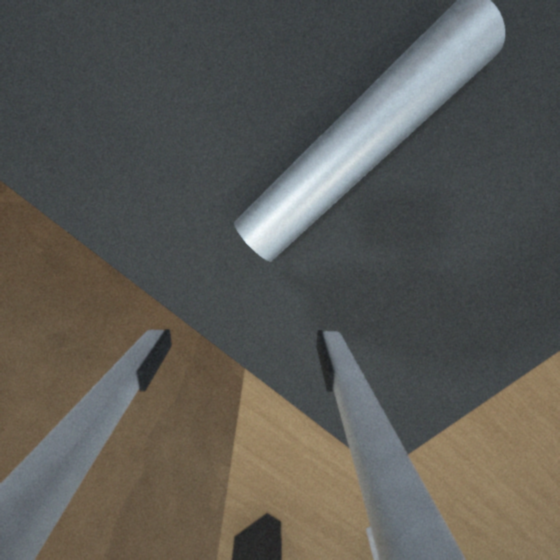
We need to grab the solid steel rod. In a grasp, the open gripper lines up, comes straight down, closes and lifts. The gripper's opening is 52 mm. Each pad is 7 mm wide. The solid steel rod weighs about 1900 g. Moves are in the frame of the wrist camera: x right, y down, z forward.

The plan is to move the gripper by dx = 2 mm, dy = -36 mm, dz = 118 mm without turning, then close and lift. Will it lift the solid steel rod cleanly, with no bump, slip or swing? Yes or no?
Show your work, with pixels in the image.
Open fingertips: [231, 258] and [300, 259]
Their height above the table: 24 mm
Way in: clear.
The fingers overlap it by 11 mm from their tips.
They meet a corner or a slope.
That's too steep for friction to hold.
Answer: No

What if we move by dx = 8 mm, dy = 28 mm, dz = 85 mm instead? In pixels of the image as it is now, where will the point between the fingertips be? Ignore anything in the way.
[272, 355]

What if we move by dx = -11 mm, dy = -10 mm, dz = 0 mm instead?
[215, 311]

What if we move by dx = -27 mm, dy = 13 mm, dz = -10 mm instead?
[158, 382]

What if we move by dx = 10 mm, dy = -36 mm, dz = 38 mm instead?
[275, 248]

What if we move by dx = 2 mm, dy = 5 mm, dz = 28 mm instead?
[256, 337]

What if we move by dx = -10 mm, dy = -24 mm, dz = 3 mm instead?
[217, 271]

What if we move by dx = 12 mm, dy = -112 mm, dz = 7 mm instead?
[276, 41]

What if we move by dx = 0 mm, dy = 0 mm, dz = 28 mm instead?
[251, 325]
